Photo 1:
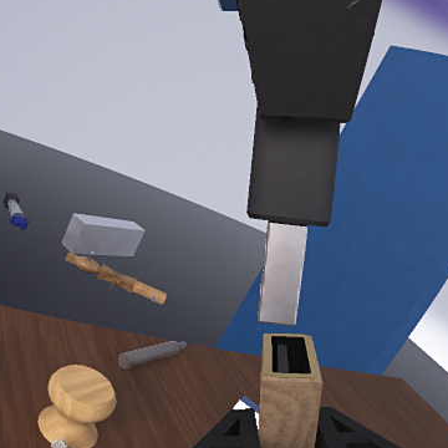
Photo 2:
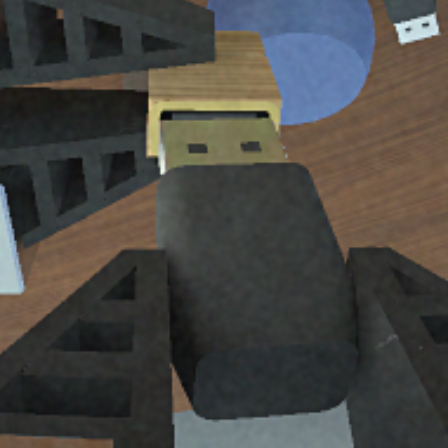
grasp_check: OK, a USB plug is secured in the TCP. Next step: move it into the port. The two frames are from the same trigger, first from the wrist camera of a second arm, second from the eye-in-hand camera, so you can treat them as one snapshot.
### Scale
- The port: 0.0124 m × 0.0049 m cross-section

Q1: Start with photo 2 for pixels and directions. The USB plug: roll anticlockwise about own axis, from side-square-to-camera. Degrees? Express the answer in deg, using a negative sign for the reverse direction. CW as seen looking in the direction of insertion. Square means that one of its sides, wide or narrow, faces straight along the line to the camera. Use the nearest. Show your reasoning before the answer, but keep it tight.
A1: Across its tip, its midline runs from (158, 138) to (270, 135)
Square to the camera, that would run from (160, 150) to (270, 122)
So it's rolled about 15° clockwise
=> -15
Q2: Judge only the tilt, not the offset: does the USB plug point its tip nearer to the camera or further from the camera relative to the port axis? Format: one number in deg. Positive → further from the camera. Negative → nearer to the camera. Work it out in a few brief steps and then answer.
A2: If it were straight, the USB plug would be seen about 28° from end-on
It's seen about 33° from end-on
Its rear end leans 33 - 28 = 5° further from the camera, so its tip points nearer to the camera
=> -5
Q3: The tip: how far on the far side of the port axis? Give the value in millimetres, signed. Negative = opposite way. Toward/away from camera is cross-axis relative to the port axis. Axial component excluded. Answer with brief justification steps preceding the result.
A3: Photo 2: tip at (215, 136), port at (214, 129)
Photo 1: tip at (275, 312), port at (289, 353)
Let g be the gap along the axis, d the offset away from photo 2's camera, and s the offset to the right in photo 2
s ≈ 0.0 mm
In photo 2 it looks 0.7 mm out along the axis: 0.46 g + 0.89 d = 0.7
In photo 1 it looks 5.3 mm out along the axis: 0.92 g + 0.1 d + 0.39 s = 5.3
Solving: g = 6.0 mm, d = -2.3 mm
=> -2.3
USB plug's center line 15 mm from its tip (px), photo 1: (288, 196)
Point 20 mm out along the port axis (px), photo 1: (297, 205)
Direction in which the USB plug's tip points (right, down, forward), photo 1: [-0.09, 0.97, 0.22]
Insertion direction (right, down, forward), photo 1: [-0.01, 0.96, 0.28]
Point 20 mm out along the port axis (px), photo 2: (229, 228)
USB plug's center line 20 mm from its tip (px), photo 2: (245, 260)
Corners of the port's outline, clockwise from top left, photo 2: (159, 109), (270, 110), (266, 149), (159, 148)
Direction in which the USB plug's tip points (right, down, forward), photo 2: [-0.05, -0.43, 0.90]
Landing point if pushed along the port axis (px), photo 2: (211, 111)
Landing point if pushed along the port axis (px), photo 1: (273, 354)
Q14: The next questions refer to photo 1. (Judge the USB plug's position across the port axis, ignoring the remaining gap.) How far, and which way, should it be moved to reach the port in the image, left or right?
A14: 2.2 mm right
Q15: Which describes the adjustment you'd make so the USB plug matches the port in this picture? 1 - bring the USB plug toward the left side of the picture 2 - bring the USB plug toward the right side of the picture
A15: 2
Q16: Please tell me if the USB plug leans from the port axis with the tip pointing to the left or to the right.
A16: Left
